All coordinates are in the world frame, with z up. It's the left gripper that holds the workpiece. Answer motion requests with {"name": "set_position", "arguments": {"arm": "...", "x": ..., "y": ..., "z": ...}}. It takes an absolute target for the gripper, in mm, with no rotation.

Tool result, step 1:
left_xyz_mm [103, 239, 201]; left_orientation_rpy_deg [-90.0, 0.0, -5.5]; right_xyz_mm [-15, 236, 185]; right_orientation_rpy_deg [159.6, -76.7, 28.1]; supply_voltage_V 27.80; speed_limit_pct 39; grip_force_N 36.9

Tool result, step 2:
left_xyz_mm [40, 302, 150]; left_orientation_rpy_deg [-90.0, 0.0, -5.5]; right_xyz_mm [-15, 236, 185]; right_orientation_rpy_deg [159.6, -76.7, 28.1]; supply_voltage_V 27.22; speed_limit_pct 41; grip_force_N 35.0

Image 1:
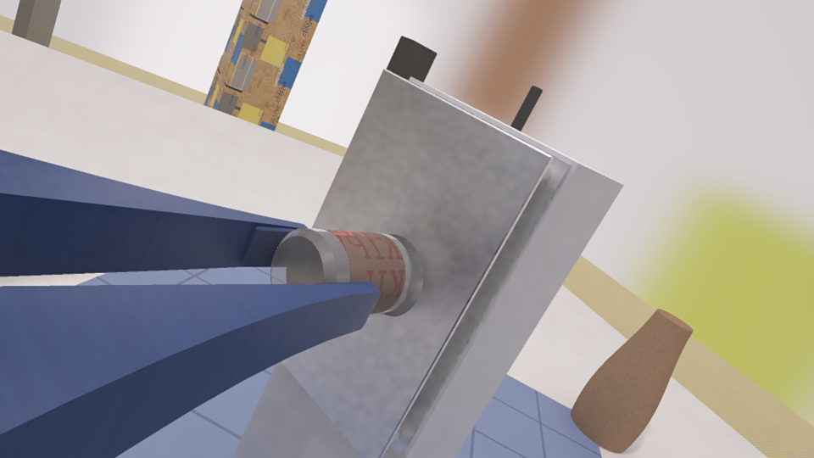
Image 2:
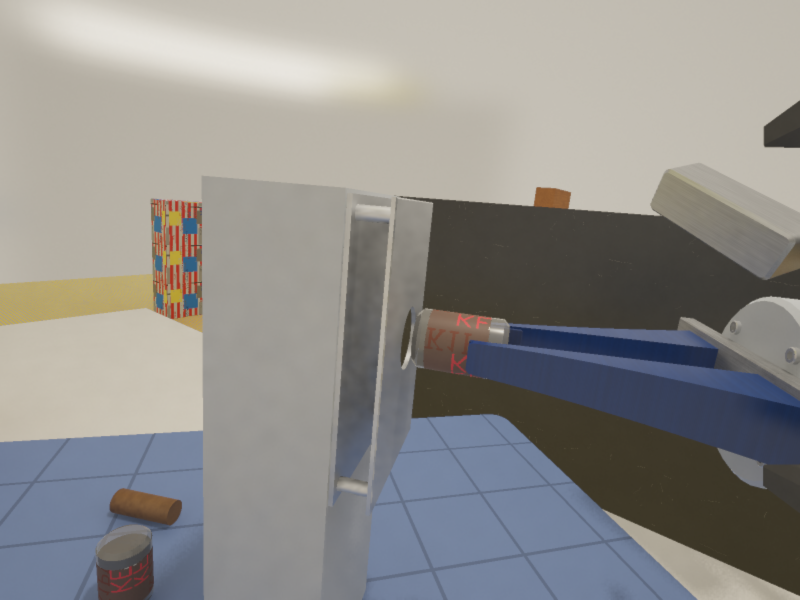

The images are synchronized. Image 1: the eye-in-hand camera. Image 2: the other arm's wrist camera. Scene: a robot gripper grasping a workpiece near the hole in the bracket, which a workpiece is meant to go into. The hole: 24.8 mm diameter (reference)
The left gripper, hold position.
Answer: {"name": "set_position", "arguments": {"arm": "left", "x": 40, "y": 302, "z": 150}}
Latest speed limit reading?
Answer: 41%
